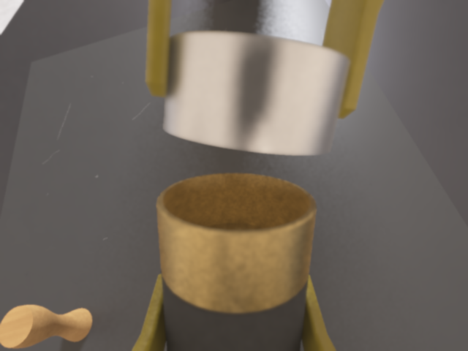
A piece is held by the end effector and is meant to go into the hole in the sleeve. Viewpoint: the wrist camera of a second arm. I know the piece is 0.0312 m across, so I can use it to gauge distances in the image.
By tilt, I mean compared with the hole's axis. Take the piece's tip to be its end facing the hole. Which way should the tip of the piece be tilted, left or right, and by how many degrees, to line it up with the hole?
Right, 6 degrees
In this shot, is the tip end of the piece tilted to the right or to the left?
It's tilted to the left.
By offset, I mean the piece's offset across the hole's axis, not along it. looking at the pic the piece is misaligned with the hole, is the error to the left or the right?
to the right
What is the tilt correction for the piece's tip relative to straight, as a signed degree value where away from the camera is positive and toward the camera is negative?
+2°
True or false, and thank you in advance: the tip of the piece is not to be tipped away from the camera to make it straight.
False
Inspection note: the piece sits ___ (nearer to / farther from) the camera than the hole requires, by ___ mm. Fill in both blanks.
Nearer to, 3.7 mm
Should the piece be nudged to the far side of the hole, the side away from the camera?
Yes
